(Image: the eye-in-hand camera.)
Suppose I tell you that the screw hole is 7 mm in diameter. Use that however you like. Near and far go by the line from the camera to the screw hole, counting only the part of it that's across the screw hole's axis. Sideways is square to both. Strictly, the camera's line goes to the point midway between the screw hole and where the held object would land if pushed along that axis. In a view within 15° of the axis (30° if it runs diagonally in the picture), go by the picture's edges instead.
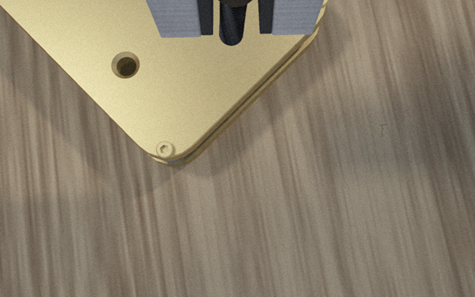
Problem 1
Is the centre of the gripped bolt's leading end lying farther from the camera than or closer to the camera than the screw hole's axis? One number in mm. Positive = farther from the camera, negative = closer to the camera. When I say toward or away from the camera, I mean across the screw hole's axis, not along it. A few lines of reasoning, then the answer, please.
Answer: Tip at (231, 35), screw hole at (125, 65)
Gap along the axis ≈ 43.9 mm
Pushed straight in, it lands at (233, 89)
Its miss has a component of 62.4 px closer to the camera
Scale that way ≈ 2.81 px/mm
Offset = 62.4 / 2.81 = 22.2 mm
Answer: -22.2
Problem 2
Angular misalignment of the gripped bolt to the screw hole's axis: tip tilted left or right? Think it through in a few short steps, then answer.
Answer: Tip at (231, 35)
10 mm back along its center line: (232, 15)
If it were straight, that would be at (230, 16)
The difference has a component of 2.8 px right
At about 4.47 px/mm, that's 2.8 / 4.47 = 0.6 mm
Its rear end leans asin(0.6 / 10) = 3° that way, so its tip points left
Answer: Left
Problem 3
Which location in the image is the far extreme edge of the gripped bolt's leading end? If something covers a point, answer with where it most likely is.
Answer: (226, 24)
